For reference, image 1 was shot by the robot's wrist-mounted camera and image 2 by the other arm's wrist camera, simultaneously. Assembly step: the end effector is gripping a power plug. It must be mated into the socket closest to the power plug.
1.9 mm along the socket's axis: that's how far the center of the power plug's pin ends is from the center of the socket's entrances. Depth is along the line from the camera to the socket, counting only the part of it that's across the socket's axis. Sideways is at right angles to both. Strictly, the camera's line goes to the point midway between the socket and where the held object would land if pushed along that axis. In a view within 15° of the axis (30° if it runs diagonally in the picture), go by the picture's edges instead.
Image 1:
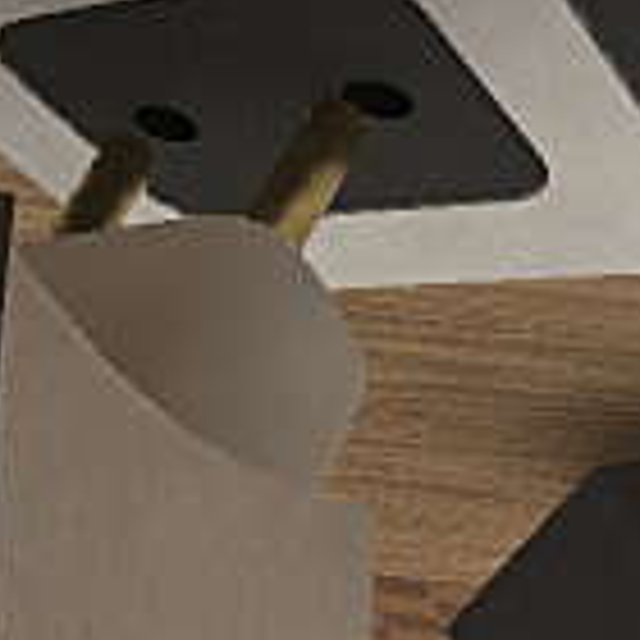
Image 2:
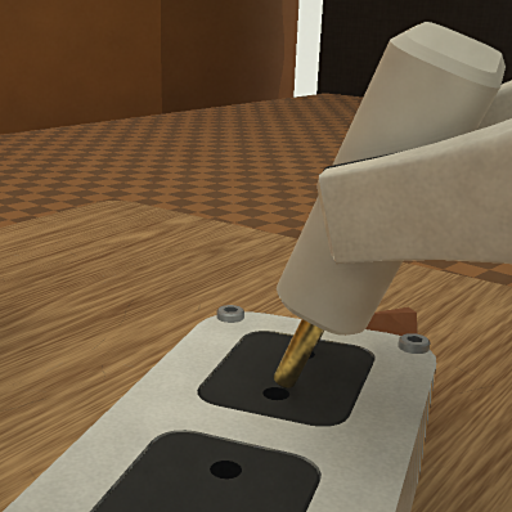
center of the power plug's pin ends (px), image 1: (233, 135)
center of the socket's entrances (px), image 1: (267, 112)
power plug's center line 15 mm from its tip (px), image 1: (137, 289)
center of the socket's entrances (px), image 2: (290, 372)
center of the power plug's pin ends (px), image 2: (296, 360)
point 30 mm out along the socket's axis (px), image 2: (299, 228)
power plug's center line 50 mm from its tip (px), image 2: (412, 131)
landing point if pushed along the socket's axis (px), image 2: (295, 368)
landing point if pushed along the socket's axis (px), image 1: (241, 110)
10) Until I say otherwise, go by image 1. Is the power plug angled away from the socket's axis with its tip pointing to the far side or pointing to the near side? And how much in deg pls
far side, 16.7°
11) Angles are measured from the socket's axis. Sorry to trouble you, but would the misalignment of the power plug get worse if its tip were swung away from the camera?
Yes
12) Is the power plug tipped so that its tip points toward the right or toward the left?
Its tip points toward the right.
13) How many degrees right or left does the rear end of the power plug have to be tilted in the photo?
12.6° right.
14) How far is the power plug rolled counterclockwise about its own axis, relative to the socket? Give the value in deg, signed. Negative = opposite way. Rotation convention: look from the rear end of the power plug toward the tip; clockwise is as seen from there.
1.2
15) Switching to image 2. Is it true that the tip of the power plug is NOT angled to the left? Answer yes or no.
no
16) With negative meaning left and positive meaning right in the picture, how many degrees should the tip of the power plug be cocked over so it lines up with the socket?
19.6°
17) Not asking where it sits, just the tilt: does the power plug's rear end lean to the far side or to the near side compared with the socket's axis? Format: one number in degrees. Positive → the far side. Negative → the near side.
-6.9
